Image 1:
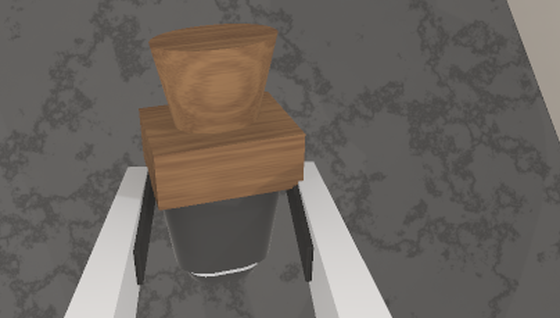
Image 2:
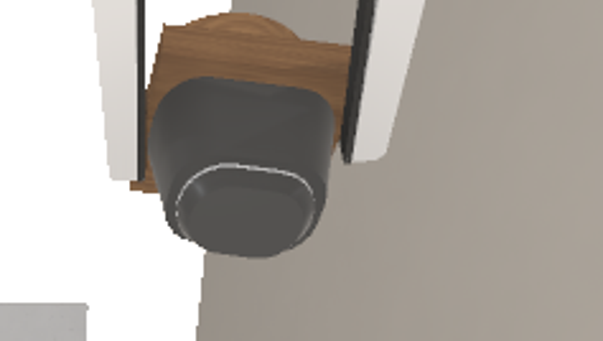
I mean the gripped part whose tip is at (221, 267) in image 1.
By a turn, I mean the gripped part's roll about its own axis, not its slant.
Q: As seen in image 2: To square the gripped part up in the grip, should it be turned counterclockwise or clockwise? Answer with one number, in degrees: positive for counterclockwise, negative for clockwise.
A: 14
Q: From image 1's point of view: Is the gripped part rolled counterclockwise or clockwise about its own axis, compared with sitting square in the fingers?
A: Counterclockwise
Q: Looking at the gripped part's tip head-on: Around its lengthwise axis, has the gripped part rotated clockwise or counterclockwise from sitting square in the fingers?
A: Clockwise
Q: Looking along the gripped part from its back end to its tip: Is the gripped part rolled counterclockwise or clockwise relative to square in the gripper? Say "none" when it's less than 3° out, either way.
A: Counterclockwise
